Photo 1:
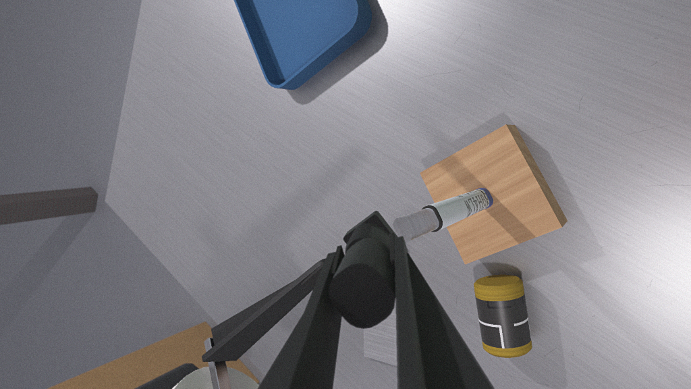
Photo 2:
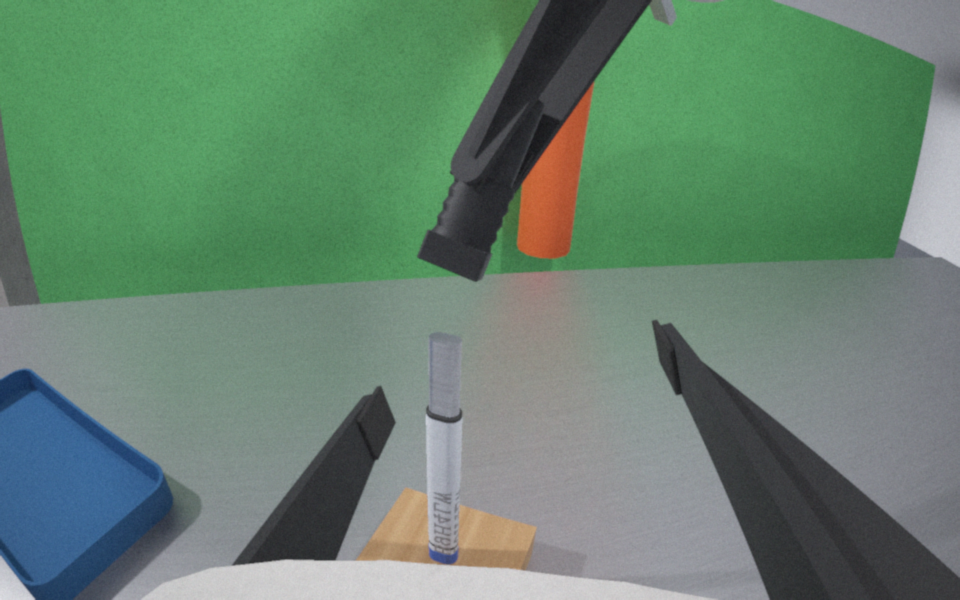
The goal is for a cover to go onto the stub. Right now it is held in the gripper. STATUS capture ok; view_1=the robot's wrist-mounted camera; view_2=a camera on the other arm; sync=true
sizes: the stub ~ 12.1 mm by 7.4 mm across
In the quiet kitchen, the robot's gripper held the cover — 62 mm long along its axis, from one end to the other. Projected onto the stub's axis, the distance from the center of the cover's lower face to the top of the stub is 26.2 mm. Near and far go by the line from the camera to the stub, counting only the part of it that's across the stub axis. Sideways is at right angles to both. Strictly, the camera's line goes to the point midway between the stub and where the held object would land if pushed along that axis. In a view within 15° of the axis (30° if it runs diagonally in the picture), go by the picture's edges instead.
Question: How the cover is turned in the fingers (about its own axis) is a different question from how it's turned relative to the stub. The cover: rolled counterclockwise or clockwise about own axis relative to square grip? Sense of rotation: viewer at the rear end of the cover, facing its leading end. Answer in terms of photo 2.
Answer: counterclockwise
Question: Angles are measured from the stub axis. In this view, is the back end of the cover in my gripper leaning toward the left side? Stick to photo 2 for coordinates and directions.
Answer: No
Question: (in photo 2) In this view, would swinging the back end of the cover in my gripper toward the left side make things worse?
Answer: No
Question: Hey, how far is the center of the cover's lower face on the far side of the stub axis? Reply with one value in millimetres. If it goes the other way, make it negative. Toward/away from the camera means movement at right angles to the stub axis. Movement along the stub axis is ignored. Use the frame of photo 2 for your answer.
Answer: +1.1
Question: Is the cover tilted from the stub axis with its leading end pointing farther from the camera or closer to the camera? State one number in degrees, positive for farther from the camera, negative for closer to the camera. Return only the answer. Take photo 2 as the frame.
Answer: -18
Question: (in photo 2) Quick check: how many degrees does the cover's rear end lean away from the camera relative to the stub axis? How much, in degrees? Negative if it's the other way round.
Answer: +18
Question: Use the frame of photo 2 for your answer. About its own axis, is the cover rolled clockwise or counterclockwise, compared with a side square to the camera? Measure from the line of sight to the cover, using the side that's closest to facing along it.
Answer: clockwise
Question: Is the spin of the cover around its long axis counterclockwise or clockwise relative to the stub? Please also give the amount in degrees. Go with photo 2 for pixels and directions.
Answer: 8° counterclockwise
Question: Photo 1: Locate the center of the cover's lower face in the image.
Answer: [376, 241]
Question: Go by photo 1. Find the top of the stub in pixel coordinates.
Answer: [402, 230]
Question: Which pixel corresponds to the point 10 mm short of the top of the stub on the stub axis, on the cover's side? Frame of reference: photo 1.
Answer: [392, 234]
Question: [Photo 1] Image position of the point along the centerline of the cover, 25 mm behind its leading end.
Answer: [372, 258]
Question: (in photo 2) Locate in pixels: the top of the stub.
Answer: [445, 338]
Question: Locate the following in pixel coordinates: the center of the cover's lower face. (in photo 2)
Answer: [450, 269]
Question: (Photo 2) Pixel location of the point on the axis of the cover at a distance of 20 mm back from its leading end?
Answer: [472, 213]
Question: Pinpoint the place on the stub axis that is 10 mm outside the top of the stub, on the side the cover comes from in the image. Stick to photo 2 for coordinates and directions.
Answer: [445, 313]
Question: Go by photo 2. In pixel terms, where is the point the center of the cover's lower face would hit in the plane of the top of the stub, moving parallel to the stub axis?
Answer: [448, 337]
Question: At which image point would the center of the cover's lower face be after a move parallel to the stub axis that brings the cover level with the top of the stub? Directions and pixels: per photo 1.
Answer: [405, 230]
